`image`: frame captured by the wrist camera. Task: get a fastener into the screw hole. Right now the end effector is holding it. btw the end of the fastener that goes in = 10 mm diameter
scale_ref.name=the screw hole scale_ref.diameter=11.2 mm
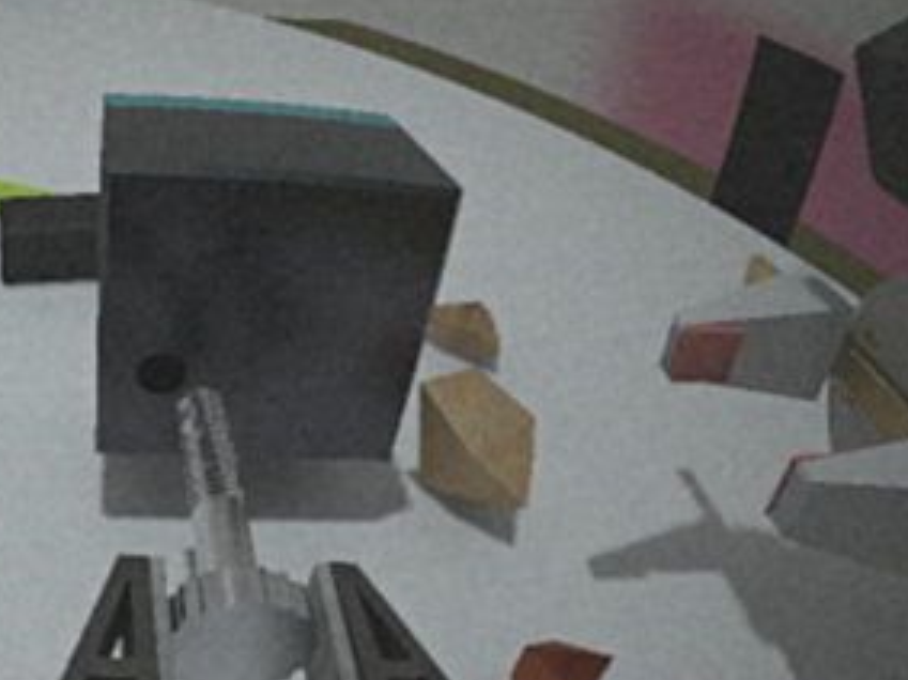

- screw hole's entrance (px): [161, 374]
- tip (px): [201, 405]
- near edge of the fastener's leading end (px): [199, 386]
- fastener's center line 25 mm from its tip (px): [215, 490]
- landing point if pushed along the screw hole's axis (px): [196, 375]
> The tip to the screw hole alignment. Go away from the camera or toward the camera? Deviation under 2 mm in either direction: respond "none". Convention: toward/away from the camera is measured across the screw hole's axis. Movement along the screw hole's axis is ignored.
none
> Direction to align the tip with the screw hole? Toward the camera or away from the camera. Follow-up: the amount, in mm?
1.1 mm toward
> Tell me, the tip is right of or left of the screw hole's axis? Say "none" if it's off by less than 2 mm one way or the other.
right
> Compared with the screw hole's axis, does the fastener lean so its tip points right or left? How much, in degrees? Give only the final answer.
1° left
